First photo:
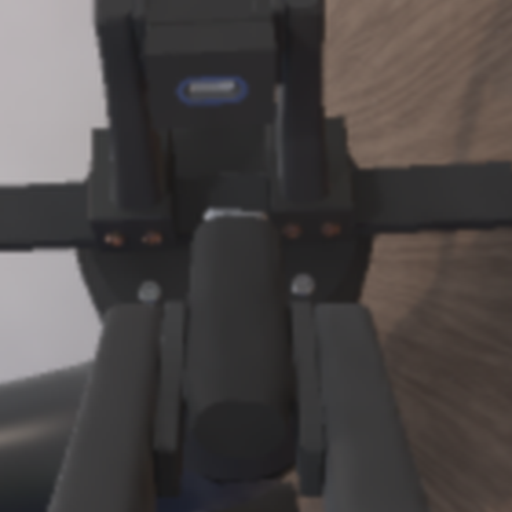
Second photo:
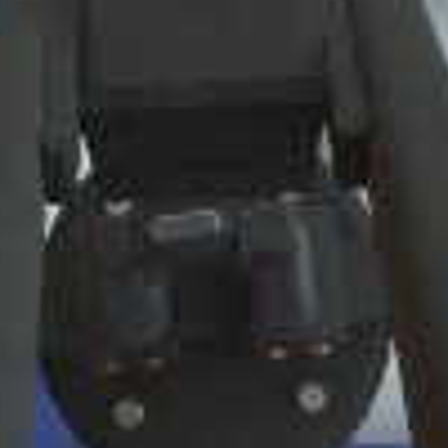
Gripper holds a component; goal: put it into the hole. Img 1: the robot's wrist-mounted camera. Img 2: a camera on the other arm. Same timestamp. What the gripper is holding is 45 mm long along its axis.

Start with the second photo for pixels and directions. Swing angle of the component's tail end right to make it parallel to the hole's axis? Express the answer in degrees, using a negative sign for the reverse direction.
-1.4
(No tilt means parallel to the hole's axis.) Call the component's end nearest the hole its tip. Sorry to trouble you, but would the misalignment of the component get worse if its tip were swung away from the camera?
No
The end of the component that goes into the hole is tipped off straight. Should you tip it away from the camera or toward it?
away
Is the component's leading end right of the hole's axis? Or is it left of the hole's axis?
left
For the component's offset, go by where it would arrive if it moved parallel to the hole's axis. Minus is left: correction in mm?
2.7 mm
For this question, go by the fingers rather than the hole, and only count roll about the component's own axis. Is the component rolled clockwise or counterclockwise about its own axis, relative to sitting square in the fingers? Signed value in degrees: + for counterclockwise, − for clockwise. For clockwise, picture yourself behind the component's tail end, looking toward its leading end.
-3.6
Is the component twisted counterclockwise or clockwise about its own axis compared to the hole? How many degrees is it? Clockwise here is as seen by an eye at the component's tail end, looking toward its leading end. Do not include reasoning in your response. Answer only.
5.5° clockwise
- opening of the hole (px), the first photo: (212, 90)
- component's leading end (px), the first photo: (236, 218)
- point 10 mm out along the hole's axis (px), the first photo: (213, 129)
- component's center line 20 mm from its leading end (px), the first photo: (237, 295)
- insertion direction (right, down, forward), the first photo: [-0.03, -0.66, 0.75]
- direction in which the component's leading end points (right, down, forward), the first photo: [0.00, -0.44, 0.90]
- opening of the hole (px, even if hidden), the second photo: (203, 127)
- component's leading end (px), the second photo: (184, 225)
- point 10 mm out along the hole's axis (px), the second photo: (205, 163)
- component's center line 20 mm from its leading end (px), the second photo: (190, 228)
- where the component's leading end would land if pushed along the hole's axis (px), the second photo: (175, 132)
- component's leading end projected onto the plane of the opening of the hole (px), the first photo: (230, 91)
